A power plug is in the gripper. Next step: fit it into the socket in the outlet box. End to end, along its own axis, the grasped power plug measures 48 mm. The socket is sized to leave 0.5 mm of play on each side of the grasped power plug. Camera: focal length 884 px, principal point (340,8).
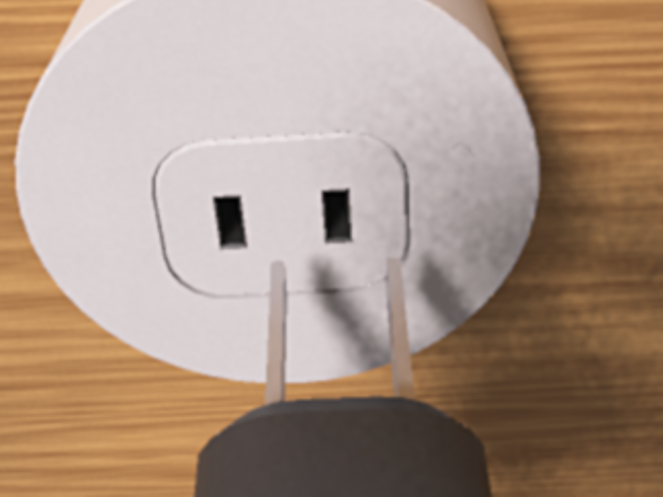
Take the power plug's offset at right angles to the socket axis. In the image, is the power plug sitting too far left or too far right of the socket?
Right

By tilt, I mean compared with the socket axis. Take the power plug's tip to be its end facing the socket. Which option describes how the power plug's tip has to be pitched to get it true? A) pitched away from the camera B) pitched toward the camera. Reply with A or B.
A

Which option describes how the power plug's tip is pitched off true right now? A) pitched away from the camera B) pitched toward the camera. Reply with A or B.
B

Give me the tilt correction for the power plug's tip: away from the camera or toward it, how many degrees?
Away from the camera, 10.6°

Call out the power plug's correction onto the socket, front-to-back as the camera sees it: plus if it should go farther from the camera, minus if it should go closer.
-1.3 mm

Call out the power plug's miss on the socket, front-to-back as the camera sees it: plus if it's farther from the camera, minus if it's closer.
+1.3 mm

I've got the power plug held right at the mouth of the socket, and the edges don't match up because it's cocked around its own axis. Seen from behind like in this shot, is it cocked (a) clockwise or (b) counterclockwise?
a

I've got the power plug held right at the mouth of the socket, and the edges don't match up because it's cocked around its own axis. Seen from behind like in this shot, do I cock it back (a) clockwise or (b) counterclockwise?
b
